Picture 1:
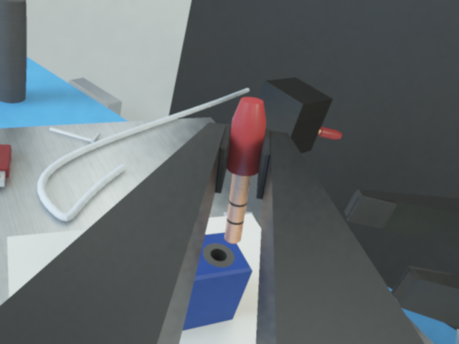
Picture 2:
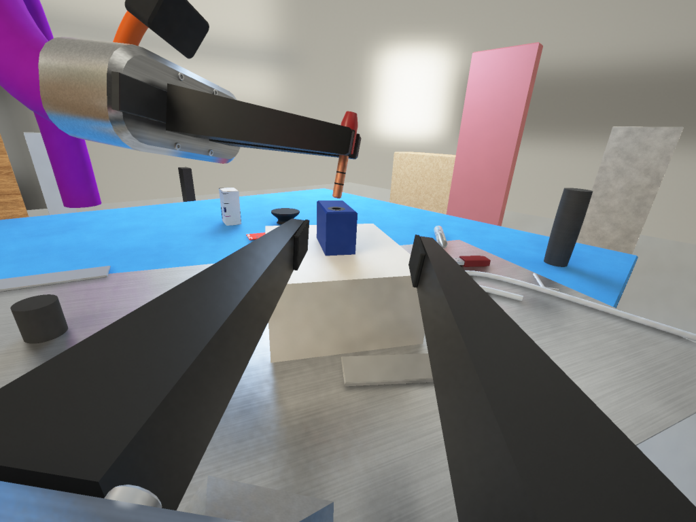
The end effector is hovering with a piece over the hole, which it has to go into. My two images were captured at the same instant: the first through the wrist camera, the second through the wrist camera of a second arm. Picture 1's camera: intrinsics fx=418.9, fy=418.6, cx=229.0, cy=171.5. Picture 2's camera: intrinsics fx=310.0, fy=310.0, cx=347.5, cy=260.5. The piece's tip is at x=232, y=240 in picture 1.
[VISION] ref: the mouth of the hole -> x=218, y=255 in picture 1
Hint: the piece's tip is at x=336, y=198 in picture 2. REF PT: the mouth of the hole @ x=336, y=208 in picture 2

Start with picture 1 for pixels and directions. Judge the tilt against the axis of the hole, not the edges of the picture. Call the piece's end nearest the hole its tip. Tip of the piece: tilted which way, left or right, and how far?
9° to the right
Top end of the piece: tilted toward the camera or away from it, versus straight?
Away
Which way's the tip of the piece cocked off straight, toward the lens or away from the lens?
Toward
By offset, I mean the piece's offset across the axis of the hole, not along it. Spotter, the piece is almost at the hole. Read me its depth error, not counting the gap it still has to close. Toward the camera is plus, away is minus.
-1.4 mm
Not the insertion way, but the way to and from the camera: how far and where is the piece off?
1.4 mm too far from the camera
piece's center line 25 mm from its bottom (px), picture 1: x=240, y=181
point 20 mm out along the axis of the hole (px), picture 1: x=232, y=215
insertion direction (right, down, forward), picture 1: [-0.25, 0.81, 0.53]
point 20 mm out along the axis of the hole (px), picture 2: x=337, y=179
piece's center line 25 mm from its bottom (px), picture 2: x=343, y=160
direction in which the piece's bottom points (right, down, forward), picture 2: [-0.19, 0.95, 0.25]
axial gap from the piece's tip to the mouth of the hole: 0.0081 m
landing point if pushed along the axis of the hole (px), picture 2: x=336, y=209
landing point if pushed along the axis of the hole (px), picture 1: x=227, y=255
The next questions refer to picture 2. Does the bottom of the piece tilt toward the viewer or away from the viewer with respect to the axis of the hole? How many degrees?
6° toward
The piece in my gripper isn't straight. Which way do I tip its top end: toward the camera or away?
Toward the camera.
